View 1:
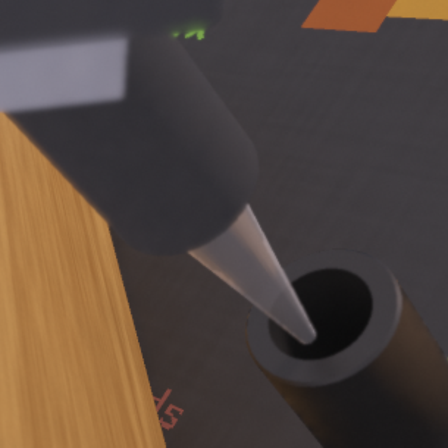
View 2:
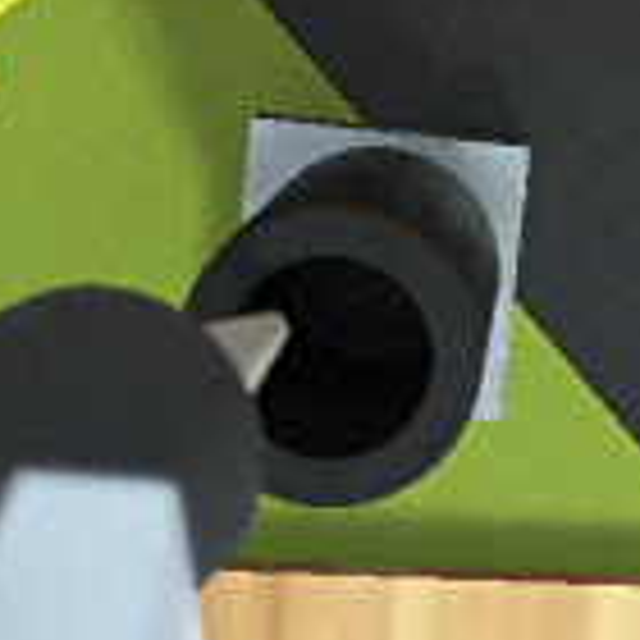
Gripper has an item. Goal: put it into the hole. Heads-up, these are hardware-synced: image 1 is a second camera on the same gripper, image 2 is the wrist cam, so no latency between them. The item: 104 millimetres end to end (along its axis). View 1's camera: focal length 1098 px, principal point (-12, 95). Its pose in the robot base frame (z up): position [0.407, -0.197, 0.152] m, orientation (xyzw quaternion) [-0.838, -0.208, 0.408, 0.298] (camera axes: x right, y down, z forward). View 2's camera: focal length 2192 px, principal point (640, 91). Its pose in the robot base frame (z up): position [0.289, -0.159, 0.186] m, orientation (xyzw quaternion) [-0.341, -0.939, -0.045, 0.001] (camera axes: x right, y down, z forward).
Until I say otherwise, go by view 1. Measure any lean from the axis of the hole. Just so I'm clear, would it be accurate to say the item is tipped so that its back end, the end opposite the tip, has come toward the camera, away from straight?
Yes
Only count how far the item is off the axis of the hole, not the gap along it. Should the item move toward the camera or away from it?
away
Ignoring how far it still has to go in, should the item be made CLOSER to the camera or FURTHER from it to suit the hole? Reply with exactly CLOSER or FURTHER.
FURTHER
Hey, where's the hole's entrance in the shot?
(319, 313)
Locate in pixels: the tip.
(307, 336)
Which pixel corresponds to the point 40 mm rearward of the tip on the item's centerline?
(159, 157)
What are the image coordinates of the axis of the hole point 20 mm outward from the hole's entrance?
(249, 216)
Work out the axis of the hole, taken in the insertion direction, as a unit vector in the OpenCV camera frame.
[0.56, 0.67, 0.49]
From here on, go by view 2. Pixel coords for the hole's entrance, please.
(329, 358)
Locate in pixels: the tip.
(272, 328)
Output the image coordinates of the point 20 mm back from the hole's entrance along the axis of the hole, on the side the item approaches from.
(291, 428)
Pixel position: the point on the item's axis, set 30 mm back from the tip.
(126, 431)
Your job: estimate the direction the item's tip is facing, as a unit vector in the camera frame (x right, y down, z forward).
[0.09, -0.07, 0.99]
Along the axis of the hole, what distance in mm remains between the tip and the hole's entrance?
1.2 mm
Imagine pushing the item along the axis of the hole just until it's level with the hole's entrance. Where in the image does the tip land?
(274, 324)
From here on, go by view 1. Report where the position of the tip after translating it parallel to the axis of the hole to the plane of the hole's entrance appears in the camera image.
(311, 341)
